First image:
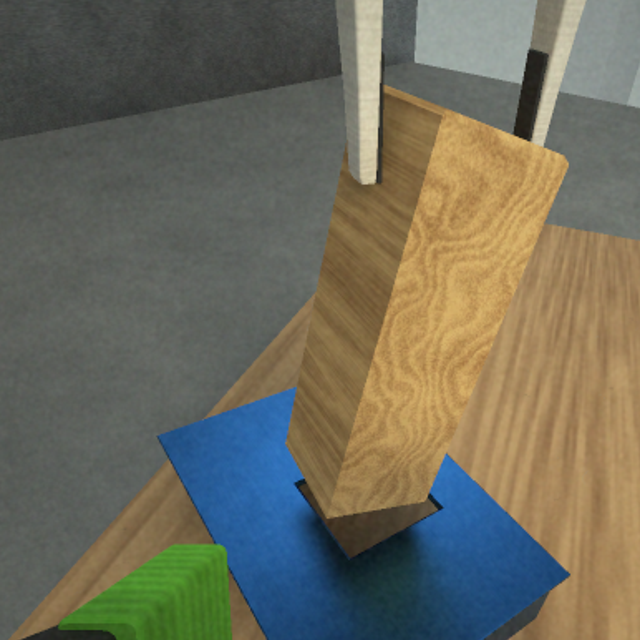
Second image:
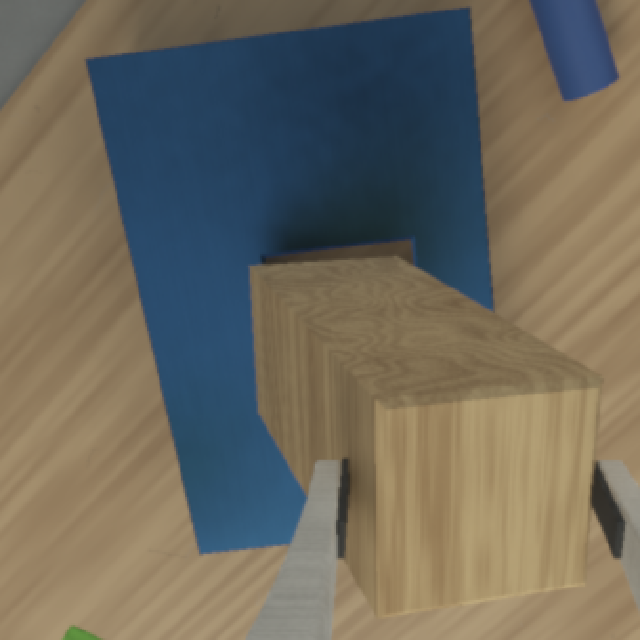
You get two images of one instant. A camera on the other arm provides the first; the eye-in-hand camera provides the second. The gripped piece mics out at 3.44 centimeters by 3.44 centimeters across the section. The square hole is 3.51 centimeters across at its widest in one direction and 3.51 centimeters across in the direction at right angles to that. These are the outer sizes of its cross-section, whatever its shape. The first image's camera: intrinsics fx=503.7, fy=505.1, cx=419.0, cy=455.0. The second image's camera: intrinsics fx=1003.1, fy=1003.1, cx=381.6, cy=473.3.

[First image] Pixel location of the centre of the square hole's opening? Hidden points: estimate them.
(368, 495)
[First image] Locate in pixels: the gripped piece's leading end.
(354, 475)
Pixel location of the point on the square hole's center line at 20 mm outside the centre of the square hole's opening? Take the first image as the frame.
(368, 454)
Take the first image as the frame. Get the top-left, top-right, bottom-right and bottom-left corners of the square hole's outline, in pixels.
(297, 483), (382, 445), (439, 507), (350, 556)
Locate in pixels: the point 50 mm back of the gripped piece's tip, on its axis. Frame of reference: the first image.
(398, 333)
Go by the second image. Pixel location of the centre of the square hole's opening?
(347, 320)
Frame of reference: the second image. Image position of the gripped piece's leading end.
(325, 333)
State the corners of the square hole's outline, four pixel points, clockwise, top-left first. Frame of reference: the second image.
(264, 258), (410, 240), (426, 379), (288, 395)
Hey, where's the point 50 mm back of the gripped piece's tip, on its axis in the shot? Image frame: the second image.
(389, 397)
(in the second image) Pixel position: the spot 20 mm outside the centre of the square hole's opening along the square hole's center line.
(344, 345)
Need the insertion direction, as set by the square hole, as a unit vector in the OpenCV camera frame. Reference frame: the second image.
[0.00, -0.42, 0.91]
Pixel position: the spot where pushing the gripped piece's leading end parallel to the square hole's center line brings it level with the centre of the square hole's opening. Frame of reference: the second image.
(328, 318)
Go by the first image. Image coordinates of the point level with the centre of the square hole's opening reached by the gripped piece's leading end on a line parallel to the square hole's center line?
(354, 499)
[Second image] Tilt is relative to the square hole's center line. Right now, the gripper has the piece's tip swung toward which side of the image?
Left
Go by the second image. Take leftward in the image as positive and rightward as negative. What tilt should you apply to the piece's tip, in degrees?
-16°
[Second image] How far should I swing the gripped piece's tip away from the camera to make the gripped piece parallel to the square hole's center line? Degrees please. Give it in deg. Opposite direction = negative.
-5
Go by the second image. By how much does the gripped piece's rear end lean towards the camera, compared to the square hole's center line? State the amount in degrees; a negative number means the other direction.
5
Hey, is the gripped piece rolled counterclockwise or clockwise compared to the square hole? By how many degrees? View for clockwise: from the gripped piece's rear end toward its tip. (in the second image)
clockwise, 7°
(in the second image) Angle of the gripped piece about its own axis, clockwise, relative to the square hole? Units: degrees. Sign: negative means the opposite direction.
7
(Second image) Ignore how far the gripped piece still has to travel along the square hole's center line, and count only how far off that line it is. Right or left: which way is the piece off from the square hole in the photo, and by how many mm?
Left, 5 mm
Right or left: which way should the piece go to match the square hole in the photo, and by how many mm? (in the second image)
Right, 5 mm
